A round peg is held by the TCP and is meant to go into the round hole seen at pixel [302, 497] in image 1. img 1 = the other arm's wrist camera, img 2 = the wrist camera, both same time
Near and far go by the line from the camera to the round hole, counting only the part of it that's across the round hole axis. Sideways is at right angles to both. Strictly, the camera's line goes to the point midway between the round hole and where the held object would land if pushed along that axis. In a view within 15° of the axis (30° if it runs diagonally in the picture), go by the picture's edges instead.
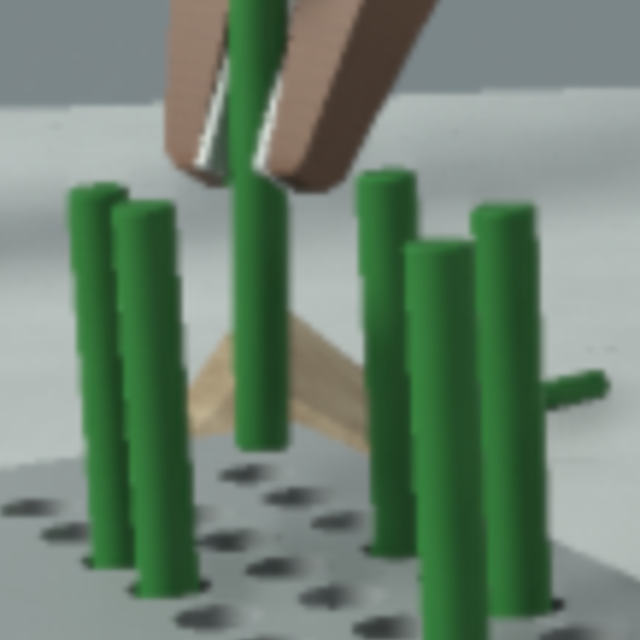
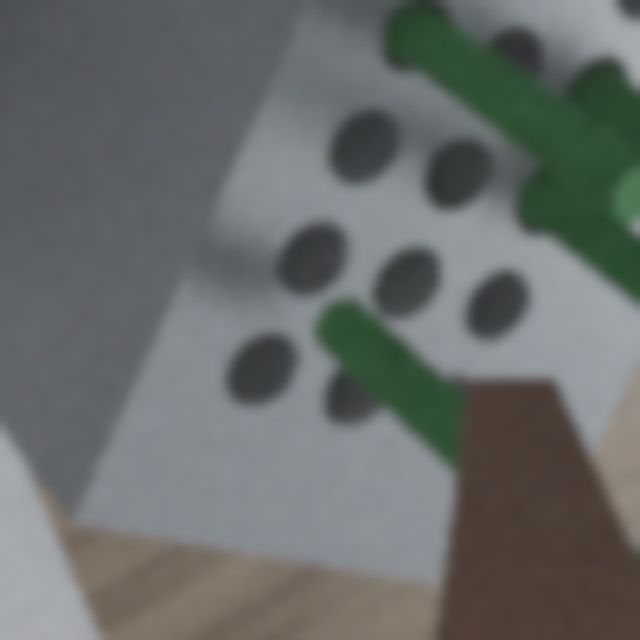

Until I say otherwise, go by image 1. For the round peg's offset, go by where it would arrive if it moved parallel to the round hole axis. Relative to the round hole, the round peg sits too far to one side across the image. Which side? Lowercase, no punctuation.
left
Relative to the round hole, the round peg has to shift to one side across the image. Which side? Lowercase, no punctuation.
right
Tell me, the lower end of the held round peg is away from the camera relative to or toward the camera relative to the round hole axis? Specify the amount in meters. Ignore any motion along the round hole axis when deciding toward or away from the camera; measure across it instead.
Away, 0.0022 m
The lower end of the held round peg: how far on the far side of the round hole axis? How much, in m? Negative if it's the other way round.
+0.0022
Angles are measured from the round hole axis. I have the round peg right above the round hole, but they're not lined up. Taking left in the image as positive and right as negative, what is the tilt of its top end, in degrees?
-3°
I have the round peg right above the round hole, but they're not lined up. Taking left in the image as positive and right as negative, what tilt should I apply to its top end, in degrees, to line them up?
3°
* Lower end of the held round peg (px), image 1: (263, 447)
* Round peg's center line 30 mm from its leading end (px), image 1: (258, 79)
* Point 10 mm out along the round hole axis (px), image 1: (295, 376)
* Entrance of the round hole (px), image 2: (313, 259)
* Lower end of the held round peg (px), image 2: (339, 322)
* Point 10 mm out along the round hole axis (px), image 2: (378, 319)
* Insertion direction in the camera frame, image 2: [-0.46, -0.32, 0.83]
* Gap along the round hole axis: 0.0038 m
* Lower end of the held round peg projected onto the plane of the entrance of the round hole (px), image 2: (315, 300)
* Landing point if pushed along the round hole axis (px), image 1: (265, 492)
